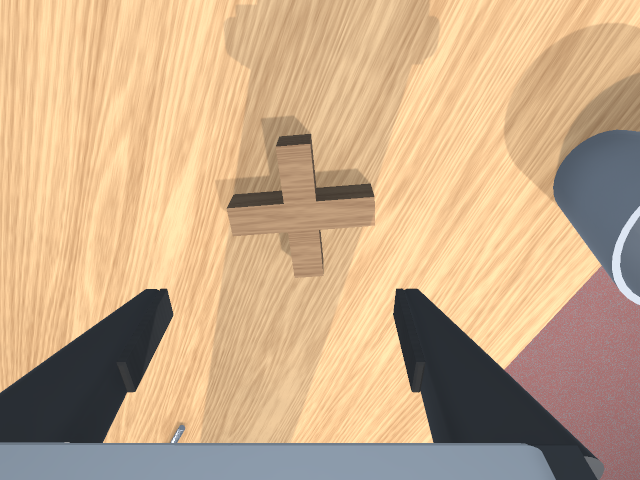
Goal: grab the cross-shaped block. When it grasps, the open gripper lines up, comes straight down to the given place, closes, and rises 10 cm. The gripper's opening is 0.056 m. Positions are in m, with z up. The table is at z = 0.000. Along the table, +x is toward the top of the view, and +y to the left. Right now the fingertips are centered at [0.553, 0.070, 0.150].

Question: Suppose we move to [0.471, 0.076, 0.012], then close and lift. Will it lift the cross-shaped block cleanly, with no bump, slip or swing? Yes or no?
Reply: Yes

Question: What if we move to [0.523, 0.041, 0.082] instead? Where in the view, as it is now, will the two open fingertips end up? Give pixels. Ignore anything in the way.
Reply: [299, 257] and [427, 257]

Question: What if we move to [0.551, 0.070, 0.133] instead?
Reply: [190, 268] and [384, 268]

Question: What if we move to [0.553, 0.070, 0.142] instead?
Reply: [180, 283] and [389, 283]

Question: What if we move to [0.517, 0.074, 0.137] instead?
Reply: [192, 363] and [365, 363]
